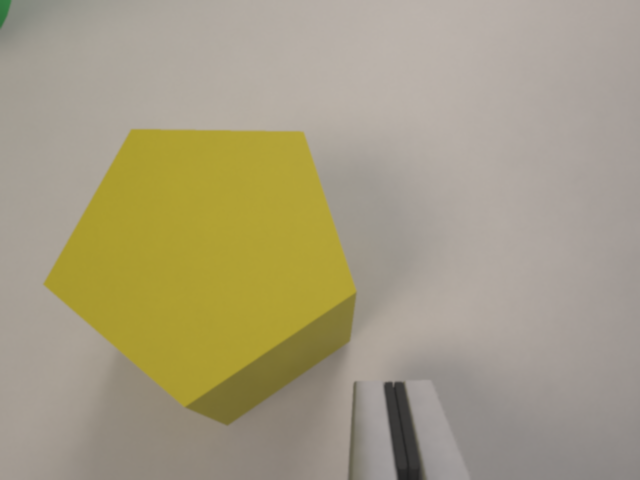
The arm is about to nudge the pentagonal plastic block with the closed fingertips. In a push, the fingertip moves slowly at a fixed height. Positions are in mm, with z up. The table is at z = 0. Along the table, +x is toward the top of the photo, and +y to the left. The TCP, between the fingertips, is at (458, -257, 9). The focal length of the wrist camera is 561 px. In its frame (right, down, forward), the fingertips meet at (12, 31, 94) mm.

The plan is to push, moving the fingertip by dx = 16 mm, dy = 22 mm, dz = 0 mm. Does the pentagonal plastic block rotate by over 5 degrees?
No.
